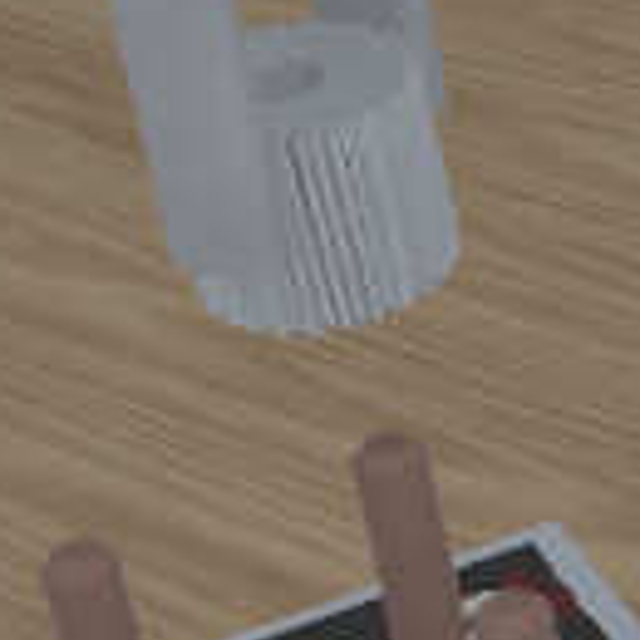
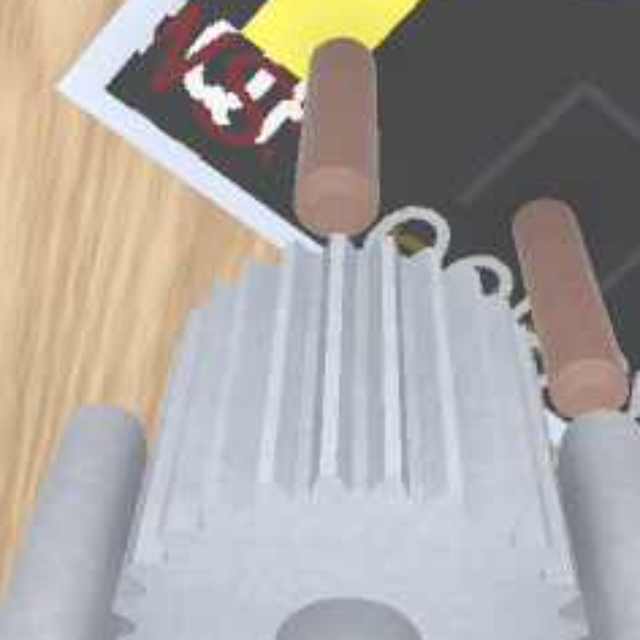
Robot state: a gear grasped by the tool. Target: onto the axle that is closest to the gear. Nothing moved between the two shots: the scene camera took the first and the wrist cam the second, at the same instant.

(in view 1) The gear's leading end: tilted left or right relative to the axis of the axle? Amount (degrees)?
2 deg right
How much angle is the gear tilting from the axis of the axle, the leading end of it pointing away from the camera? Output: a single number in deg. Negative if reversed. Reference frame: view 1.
-1
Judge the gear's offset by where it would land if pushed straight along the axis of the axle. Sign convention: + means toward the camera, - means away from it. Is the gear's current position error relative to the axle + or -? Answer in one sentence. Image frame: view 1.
The error is +.
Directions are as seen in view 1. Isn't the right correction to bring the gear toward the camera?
No
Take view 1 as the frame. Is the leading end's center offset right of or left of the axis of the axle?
Left
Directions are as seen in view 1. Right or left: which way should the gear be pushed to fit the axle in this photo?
It should be pushed to the right.
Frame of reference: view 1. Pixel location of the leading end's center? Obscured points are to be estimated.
(331, 266)
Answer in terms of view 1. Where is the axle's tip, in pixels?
(385, 442)
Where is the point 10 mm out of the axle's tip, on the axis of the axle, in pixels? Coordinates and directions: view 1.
(368, 368)
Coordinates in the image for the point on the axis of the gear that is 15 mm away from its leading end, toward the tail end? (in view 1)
(298, 144)
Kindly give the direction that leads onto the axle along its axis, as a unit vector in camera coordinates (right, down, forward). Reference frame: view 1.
[0.06, 0.76, 0.65]
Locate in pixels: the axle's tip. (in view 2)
(335, 212)
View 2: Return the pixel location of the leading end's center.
(353, 382)
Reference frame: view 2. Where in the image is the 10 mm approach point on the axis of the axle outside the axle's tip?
(333, 271)
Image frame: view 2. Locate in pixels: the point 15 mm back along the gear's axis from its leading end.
(350, 543)
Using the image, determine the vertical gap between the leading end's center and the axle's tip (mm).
24.4
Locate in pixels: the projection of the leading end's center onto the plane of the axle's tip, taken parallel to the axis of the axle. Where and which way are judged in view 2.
(355, 215)
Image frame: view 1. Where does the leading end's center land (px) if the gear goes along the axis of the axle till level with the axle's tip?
(375, 451)
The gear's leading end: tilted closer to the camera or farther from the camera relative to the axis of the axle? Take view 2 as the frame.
Closer
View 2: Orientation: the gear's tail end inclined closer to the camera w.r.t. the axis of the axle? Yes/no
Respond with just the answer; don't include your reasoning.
No
